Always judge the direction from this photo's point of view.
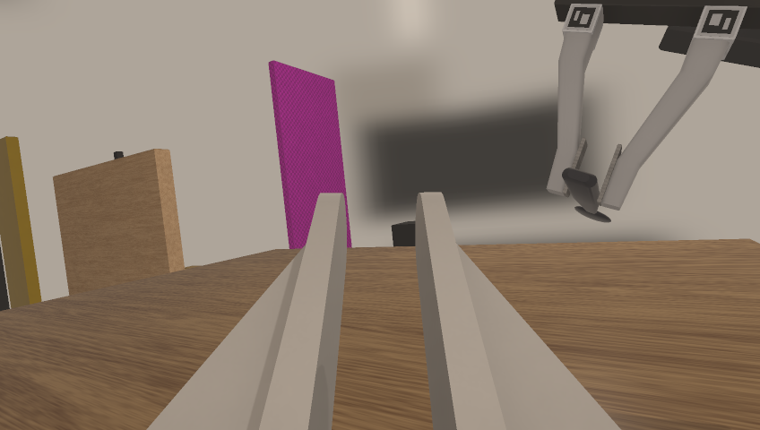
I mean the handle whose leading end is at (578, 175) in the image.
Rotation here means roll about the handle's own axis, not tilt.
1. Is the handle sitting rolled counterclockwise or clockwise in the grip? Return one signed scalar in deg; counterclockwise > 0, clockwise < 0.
-4.9
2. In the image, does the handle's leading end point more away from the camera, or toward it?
Toward
